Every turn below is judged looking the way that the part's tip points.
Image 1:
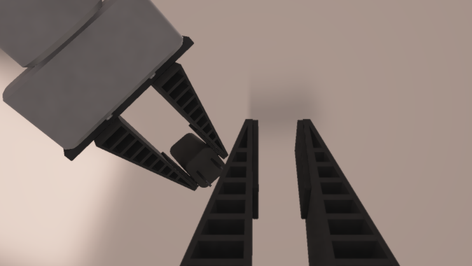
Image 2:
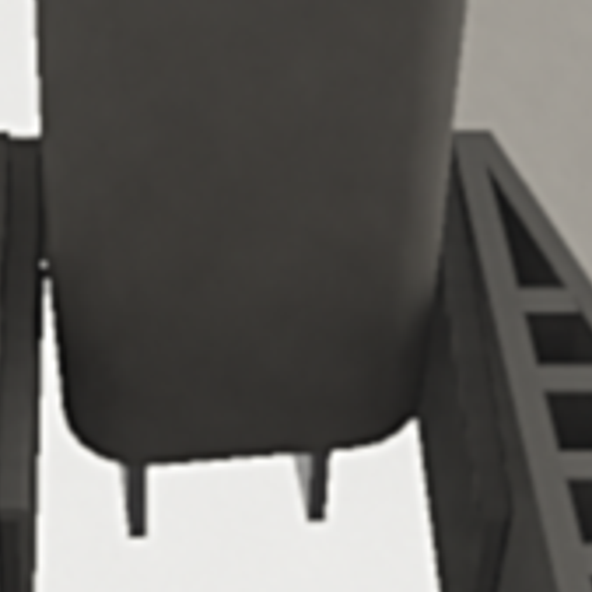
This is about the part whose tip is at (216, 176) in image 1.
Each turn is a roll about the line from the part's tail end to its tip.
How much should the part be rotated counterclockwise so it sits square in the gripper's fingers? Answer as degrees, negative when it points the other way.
-6

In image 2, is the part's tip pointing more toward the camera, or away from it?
away

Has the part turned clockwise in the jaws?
no
